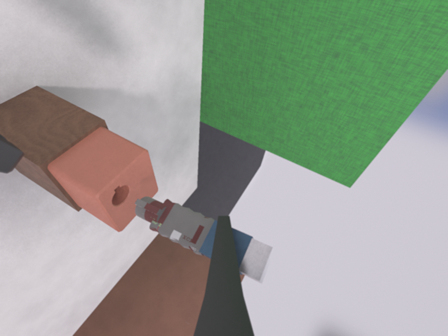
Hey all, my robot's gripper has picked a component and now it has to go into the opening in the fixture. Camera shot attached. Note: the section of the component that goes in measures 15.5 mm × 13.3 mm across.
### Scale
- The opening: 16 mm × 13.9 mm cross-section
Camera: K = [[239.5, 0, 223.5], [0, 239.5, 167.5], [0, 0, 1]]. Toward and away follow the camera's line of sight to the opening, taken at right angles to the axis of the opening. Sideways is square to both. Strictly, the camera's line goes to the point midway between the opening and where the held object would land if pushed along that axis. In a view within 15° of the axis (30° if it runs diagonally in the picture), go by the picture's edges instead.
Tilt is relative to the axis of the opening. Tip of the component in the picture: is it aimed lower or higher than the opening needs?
lower
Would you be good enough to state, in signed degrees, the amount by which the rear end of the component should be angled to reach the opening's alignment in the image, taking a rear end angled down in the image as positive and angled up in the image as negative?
+4°
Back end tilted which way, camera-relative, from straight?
Toward the camera.
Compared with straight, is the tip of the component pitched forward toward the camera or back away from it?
The tip is pitched back away from the camera.
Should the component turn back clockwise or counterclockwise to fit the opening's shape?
clockwise
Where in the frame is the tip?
(143,206)
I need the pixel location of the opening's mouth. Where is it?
(121,195)
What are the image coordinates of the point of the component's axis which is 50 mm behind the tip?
(212,239)
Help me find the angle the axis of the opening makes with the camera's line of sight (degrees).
58°
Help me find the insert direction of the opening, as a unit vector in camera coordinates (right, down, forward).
[-0.87, -0.43, 0.26]
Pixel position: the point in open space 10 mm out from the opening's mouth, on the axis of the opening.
(133,203)
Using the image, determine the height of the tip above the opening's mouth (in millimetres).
15.6 mm
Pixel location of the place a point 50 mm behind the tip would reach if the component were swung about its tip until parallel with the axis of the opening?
(213,248)
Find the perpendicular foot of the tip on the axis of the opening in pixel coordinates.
(141,207)
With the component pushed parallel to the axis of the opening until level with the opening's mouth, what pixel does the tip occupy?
(123,194)
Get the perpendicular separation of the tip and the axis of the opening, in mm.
1.7 mm
